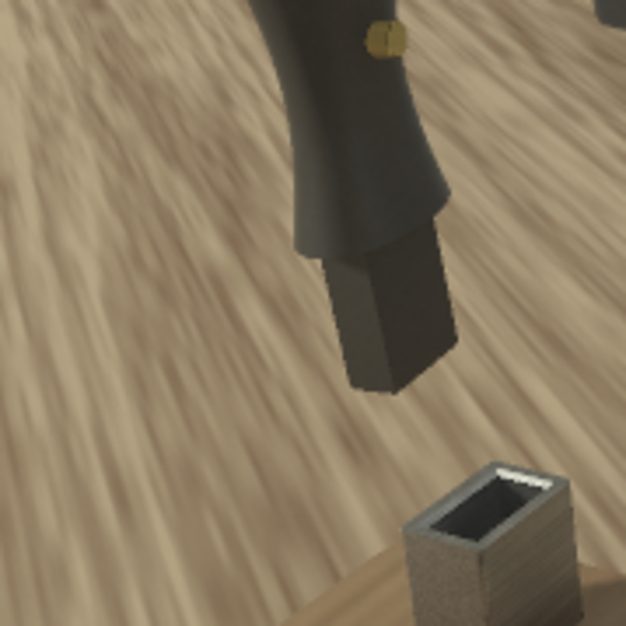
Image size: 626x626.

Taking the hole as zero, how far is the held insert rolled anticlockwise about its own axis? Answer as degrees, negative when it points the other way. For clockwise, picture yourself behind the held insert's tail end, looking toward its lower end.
4
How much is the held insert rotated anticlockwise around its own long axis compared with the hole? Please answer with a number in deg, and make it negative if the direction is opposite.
4
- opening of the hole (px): (486, 503)
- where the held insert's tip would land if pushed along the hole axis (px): (427, 522)
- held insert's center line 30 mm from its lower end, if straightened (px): (364, 60)
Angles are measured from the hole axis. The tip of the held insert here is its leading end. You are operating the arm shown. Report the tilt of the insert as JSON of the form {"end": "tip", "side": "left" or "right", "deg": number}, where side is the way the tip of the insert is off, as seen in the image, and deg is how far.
{"end": "tip", "side": "right", "deg": 4}
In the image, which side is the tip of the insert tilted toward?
Right
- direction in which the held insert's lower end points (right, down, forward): [0.14, 0.88, 0.45]
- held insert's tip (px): (405, 367)
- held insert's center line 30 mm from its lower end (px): (340, 64)
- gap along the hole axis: 17.0 mm
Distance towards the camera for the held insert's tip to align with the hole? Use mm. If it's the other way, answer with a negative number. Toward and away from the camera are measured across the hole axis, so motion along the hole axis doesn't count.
-2.2
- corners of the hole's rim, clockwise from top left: (424, 524), (497, 471), (547, 483), (476, 538)
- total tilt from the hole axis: 4°
